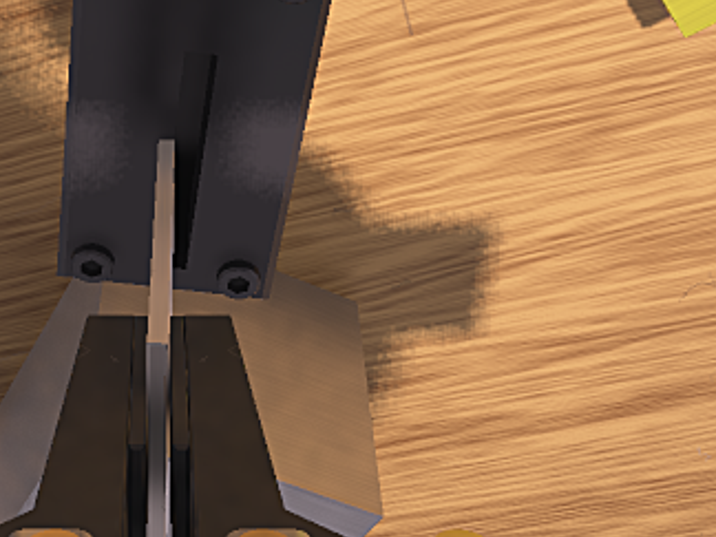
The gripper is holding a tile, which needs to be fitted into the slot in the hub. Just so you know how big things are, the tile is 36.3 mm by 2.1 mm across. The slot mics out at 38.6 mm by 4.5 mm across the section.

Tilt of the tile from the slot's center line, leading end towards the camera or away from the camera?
away
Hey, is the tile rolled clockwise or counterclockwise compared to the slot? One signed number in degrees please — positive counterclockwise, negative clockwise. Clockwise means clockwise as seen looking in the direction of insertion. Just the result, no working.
5
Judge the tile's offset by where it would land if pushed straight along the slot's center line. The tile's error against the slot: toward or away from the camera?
Away
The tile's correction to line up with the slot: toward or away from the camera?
Toward
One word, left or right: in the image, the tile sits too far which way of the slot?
left
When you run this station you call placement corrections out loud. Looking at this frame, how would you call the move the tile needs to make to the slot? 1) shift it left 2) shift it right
2
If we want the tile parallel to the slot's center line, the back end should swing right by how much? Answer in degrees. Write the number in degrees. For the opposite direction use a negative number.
-1
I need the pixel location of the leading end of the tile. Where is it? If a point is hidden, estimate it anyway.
[165, 248]
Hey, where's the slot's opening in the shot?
[185, 168]
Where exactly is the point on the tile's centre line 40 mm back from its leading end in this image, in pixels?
[156, 463]
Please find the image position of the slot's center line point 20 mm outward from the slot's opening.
[179, 264]
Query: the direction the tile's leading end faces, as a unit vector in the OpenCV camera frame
[0.03, -0.48, 0.87]
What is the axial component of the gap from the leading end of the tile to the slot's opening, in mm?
5.7 mm
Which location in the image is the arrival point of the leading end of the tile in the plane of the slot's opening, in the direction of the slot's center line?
[167, 222]
